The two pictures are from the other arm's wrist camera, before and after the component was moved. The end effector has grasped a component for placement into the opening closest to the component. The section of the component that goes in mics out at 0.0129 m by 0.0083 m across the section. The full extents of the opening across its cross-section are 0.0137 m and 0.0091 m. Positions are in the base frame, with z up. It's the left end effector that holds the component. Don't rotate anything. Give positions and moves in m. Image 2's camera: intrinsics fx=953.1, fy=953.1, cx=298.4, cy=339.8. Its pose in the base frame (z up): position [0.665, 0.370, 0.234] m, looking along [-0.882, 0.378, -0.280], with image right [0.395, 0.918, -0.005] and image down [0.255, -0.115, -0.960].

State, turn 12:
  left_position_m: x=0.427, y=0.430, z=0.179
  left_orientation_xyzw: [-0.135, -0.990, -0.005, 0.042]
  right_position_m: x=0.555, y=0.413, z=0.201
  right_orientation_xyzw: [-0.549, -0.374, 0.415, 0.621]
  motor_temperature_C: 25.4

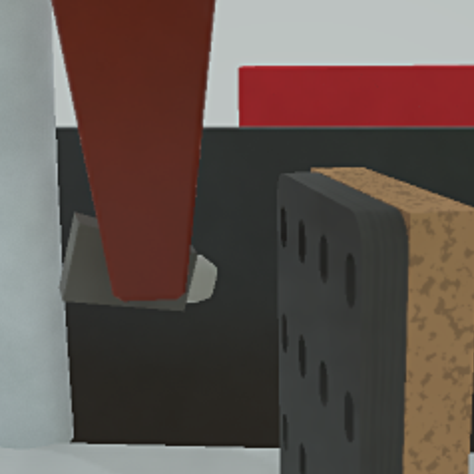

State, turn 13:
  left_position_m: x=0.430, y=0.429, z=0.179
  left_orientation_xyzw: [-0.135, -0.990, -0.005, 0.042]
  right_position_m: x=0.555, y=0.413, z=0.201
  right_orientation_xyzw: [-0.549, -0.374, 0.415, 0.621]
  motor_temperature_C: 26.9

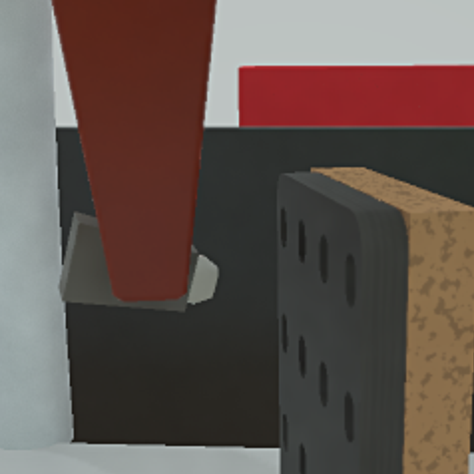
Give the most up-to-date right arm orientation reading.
[-0.549, -0.374, 0.415, 0.621]

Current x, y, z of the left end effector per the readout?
x=0.430, y=0.429, z=0.179
